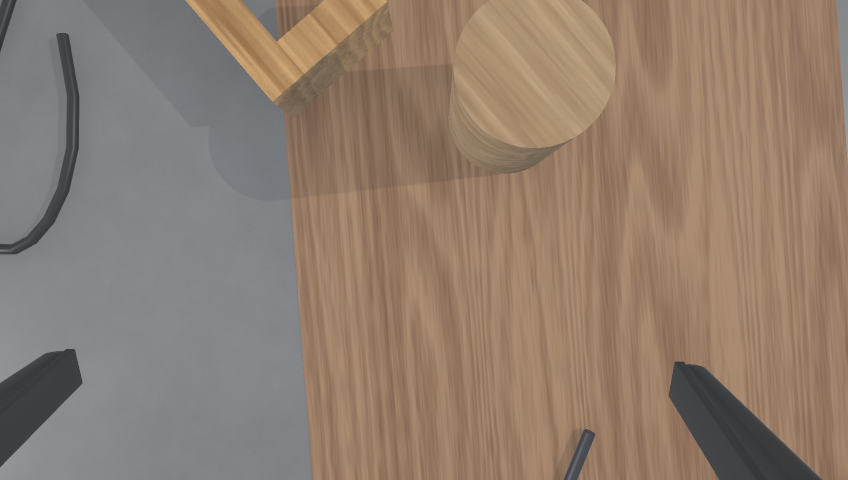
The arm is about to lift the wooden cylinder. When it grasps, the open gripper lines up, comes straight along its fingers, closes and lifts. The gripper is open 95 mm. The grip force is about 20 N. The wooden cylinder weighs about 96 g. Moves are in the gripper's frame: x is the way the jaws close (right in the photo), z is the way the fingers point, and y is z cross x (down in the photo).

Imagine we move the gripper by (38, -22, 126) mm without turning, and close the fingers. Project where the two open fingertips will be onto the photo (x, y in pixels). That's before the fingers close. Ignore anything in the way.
(383, 115) and (657, 118)

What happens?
It's held firmly, and lifts cleanly.

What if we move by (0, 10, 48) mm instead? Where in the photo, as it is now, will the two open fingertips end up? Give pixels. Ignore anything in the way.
(200, 292) and (591, 299)
